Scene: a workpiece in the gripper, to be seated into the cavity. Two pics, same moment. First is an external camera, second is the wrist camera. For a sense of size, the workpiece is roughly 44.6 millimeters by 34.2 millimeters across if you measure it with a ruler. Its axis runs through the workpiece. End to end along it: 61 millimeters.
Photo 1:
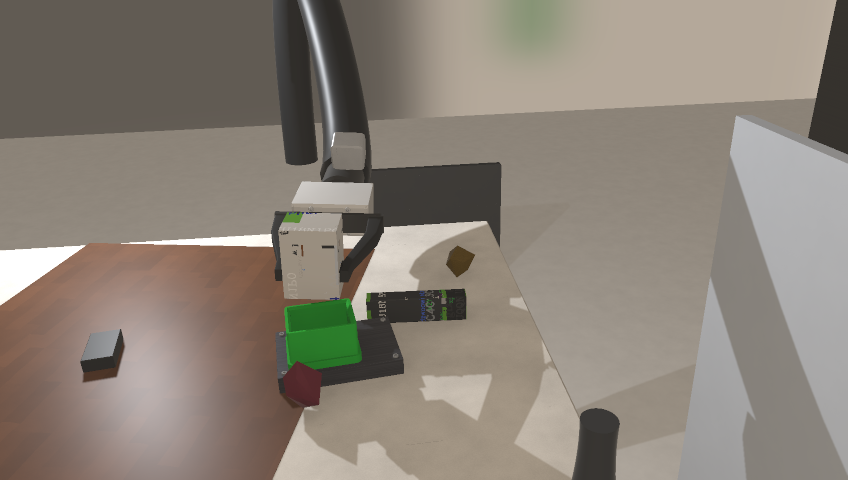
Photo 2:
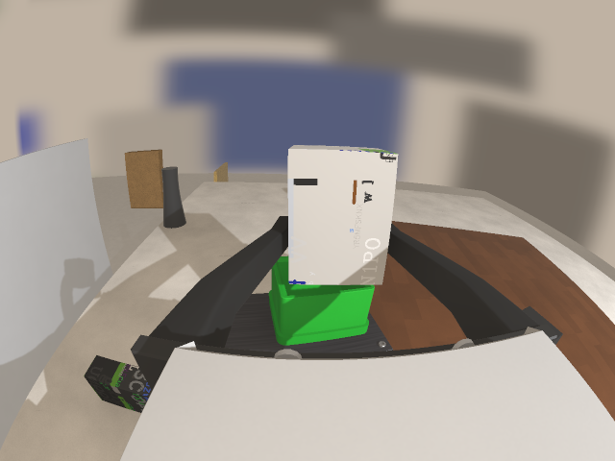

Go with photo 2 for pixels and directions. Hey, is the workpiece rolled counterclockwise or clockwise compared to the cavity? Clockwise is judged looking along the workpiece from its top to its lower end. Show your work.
Across its lower end, its midline runs from (291,267) to (374,267)
Matched to the cavity, that would run from (291,272) to (371,263)
So it's rolled about 14° clockwise
Answer: clockwise
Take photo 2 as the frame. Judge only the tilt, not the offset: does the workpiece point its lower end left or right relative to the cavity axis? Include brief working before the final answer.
Lower end at (333,267)
50 mm back along its center line: (338,172)
If it were straight, that would be at (344,173)
The difference has a component of 6.0 px left
At about 2.17 px/mm, that's 6.0 / 2.17 = 2.8 mm
Its top leans asin(2.8 / 50) = 3° that way, so its lower end points right
Answer: right
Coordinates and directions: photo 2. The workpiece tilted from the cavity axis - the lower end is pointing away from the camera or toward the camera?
toward
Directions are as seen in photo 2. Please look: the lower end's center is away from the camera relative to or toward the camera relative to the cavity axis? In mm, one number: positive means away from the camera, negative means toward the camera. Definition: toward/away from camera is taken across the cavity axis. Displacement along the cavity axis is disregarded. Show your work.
Photo 2: lower end at (333,267), cavity at (320,272)
Photo 1: lower end at (315,288), cavity at (319,315)
Let g be the gap along the axis, d the offset away from photo 2's camera, and s the offset to the right in photo 2
s ≈ 7.1 mm
In photo 2 it looks 3.0 mm out along the axis: 0.85 g + 0.53 d - 0.01 s = 3.0
In photo 1 it looks 22.2 mm out along the axis: 0.87 g - 0.46 d + 0.16 s = 22.2
Solving: g = 14.8 mm, d = -17.9 mm
Answer: -17.9
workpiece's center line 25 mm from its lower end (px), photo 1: (313,262)
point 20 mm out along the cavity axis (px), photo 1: (317,293)
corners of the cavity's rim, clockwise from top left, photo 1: (289,308), (345,300), (351,322), (291,330)
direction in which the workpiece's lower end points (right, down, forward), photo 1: [-0.02, 0.89, 0.45]
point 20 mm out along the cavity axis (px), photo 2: (323,243)
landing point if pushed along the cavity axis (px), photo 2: (330,290)
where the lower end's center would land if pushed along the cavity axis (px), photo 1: (317,304)
